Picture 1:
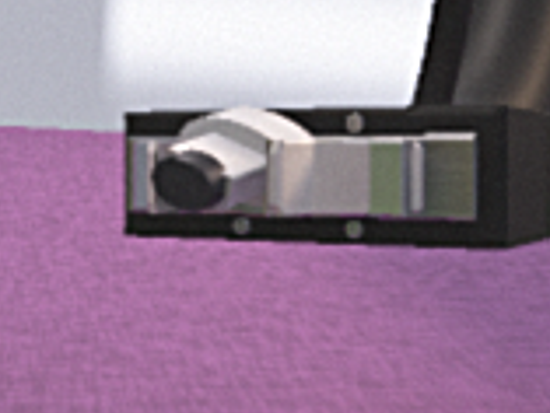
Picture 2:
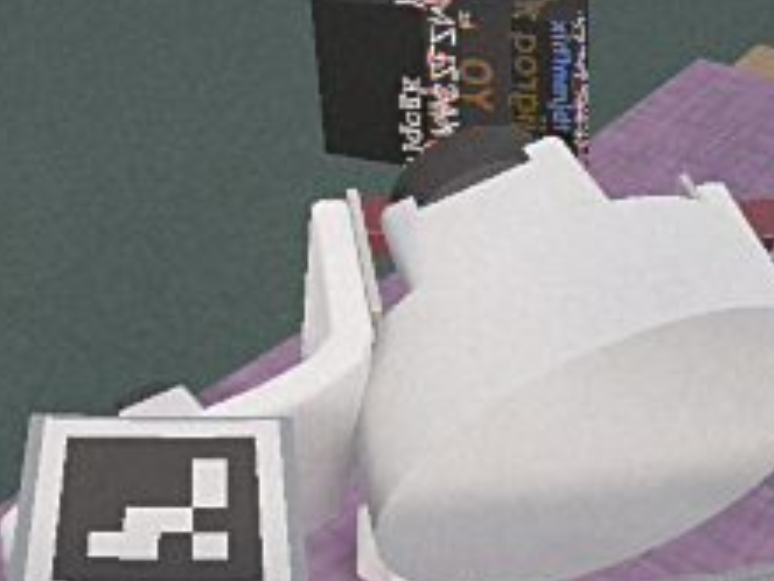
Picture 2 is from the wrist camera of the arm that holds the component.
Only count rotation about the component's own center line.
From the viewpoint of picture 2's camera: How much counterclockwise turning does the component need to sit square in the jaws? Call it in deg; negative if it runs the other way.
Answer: -24
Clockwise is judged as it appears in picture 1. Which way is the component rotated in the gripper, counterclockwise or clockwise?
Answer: clockwise
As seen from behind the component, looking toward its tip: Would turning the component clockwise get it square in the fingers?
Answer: yes
